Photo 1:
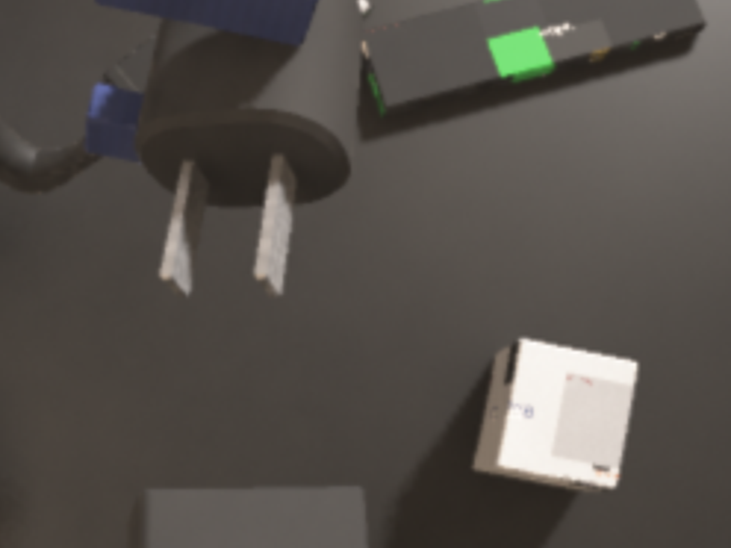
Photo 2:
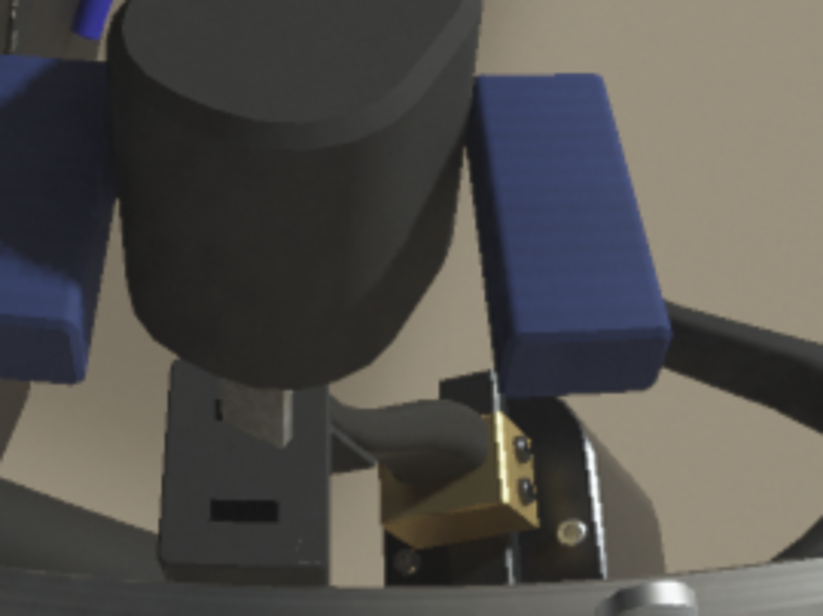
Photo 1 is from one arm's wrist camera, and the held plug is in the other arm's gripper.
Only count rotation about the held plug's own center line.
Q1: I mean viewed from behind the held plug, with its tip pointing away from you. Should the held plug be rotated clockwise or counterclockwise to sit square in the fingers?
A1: counterclockwise

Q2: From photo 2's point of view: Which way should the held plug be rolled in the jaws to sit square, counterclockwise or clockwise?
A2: counterclockwise

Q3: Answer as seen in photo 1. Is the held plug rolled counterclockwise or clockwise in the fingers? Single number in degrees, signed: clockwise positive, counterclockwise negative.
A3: -28

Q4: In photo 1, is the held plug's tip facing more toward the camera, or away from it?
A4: toward

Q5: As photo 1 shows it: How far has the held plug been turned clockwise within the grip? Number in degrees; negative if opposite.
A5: -28
